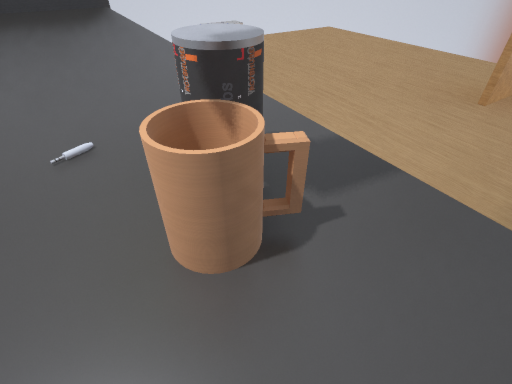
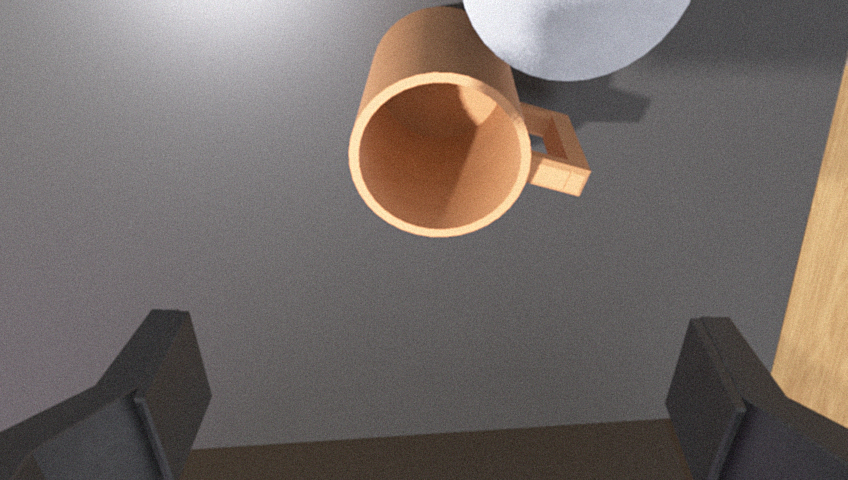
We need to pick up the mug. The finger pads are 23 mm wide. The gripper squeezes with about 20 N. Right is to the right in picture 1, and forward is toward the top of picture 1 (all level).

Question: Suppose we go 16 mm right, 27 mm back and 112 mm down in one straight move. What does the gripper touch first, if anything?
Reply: Nothing
